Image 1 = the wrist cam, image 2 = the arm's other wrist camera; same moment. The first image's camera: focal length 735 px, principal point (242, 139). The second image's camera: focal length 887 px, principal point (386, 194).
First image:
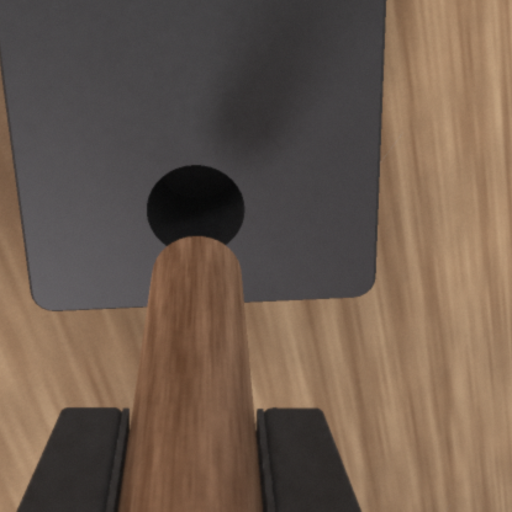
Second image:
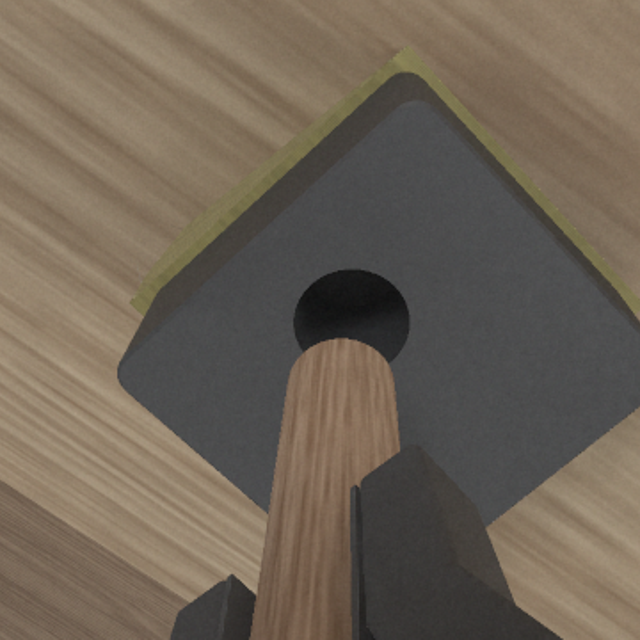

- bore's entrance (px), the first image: (195, 210)
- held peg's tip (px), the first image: (196, 276)
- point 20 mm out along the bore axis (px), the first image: (194, 254)
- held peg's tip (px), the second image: (341, 387)
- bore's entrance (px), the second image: (351, 323)
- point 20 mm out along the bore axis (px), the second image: (351, 377)
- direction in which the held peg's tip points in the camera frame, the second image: [-0.04, -0.28, 0.96]
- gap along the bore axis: 25.0 mm
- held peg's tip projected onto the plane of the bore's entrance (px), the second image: (343, 318)
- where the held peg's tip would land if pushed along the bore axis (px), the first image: (198, 218)

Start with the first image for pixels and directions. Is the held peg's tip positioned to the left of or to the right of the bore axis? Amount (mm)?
right, 0.6 mm

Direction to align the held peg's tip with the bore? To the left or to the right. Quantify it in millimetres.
left, 0.6 mm

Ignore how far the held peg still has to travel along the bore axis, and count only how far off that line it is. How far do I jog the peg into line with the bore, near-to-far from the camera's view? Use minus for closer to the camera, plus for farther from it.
-1.8 mm

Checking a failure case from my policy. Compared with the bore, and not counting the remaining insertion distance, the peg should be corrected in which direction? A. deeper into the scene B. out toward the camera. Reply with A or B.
B

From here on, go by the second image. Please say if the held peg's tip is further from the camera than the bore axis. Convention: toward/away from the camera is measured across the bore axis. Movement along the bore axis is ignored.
no
